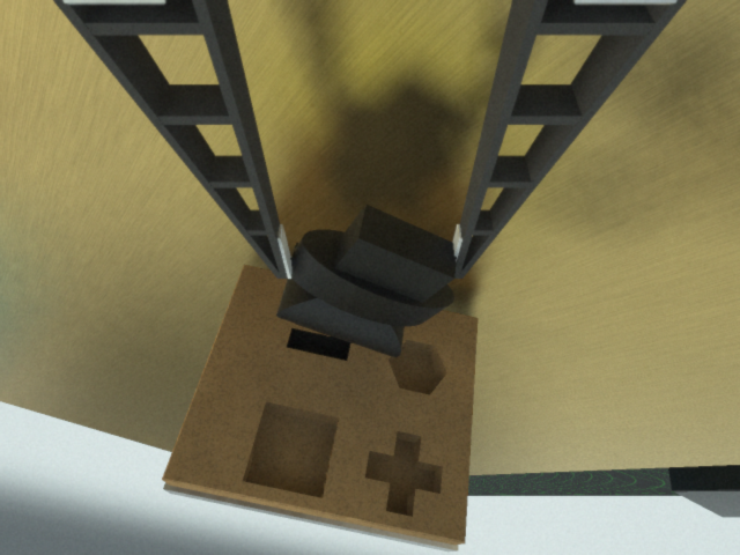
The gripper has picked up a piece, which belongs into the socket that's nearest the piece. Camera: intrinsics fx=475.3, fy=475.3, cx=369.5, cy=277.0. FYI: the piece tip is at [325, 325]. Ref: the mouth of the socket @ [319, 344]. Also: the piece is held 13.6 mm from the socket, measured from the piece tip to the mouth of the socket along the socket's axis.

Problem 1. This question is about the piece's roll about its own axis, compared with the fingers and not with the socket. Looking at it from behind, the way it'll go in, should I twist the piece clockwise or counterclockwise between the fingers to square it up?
counterclockwise
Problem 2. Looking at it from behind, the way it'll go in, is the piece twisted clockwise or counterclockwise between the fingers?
clockwise
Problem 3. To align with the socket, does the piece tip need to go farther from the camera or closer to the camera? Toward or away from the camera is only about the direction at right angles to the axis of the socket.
closer
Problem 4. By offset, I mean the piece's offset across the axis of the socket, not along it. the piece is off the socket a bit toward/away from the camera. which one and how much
away, 3.4 mm
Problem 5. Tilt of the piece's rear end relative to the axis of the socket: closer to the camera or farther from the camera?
closer
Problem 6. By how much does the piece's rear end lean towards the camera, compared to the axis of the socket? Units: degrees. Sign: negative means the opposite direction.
+1.8
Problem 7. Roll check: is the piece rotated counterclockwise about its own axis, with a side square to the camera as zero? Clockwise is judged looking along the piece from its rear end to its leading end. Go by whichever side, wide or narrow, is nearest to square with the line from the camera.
yes
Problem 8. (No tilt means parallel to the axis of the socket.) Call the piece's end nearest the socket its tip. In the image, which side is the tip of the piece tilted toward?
Left
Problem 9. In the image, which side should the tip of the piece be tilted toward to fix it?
Right
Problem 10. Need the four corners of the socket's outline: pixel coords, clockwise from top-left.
[291, 327], [351, 341], [347, 361], [286, 347]
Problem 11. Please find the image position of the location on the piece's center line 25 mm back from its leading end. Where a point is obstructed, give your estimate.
[347, 303]
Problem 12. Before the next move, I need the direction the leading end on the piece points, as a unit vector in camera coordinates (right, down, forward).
[-0.42, 0.42, 0.80]
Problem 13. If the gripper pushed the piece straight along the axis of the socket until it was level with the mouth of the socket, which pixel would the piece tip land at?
[323, 337]
